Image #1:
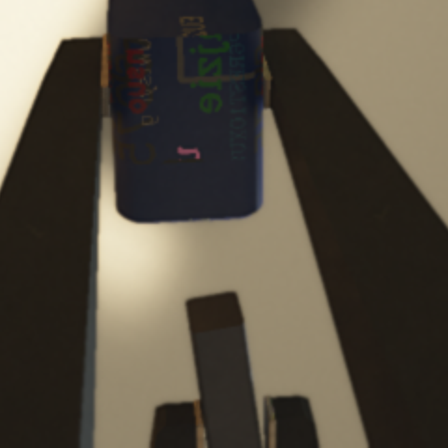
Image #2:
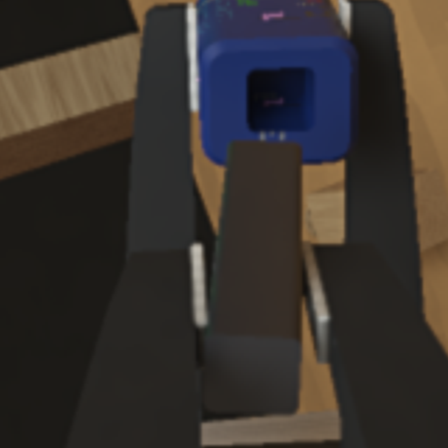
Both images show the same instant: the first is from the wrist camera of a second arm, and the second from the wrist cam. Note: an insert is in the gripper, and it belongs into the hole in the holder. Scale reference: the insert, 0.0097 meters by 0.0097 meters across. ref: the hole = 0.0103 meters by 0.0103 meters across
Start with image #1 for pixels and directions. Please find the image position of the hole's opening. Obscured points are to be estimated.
(185, 185)
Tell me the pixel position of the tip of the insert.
(214, 311)
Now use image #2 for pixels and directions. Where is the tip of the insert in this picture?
(264, 173)
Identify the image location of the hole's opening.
(281, 100)
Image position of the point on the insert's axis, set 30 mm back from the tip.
(255, 315)
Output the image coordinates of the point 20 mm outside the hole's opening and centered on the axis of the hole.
(294, 152)
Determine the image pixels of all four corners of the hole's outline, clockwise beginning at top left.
(246, 69), (315, 66), (315, 131), (247, 133)
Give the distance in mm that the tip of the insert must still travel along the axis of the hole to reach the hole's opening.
24.8 mm
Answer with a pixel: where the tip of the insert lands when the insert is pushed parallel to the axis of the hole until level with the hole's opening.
(251, 106)
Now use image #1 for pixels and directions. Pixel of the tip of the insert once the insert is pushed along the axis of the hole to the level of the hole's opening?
(211, 186)
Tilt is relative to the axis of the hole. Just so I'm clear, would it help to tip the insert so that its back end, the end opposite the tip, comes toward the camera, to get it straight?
No
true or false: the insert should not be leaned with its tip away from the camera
true
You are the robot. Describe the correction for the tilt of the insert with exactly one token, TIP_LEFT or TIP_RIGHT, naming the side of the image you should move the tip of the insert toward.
TIP_RIGHT
